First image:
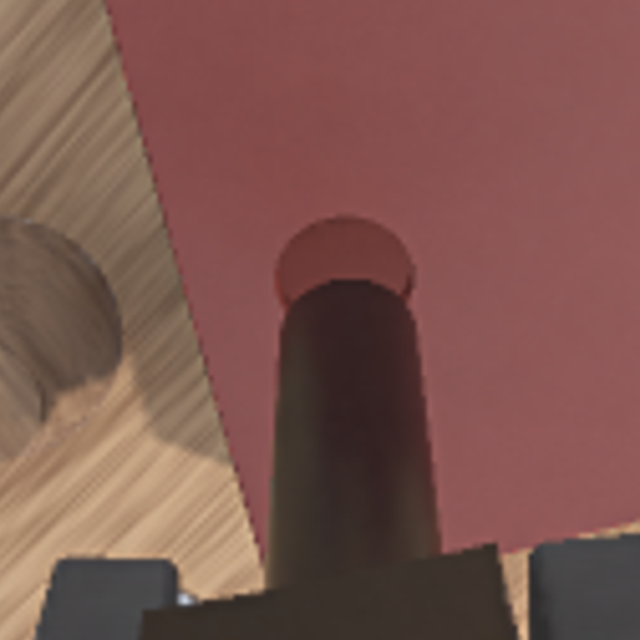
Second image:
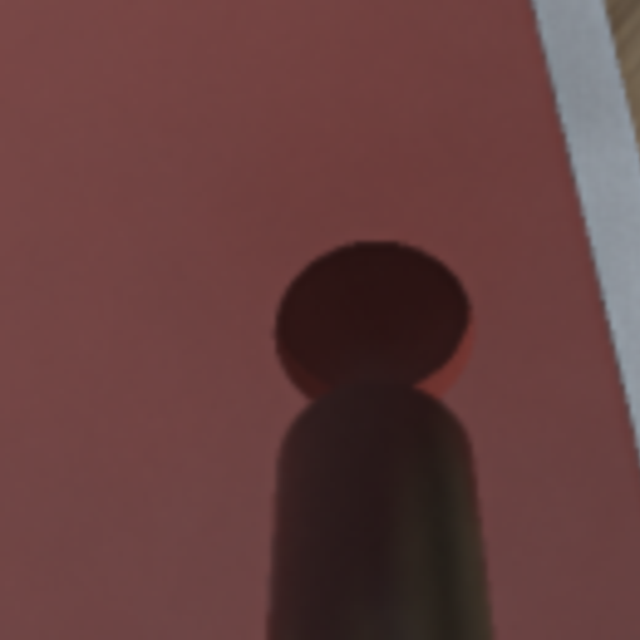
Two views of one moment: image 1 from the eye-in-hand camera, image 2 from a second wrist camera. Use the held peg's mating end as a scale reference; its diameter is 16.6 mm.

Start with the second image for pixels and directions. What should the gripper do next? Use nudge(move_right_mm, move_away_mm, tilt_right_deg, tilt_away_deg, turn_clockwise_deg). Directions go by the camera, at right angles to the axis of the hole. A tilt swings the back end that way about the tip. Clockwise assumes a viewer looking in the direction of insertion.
nudge(0.4, -2.6, 0, 0, 0)
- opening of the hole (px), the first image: (344, 279)
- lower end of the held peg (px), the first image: (348, 339)
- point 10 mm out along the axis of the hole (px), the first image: (345, 308)
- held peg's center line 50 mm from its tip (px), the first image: (353, 548)
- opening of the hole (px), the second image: (374, 331)
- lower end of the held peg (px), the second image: (375, 468)
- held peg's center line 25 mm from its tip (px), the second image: (378, 601)
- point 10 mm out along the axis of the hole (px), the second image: (376, 372)
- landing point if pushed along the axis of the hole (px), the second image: (371, 356)
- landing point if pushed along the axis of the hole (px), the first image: (346, 262)
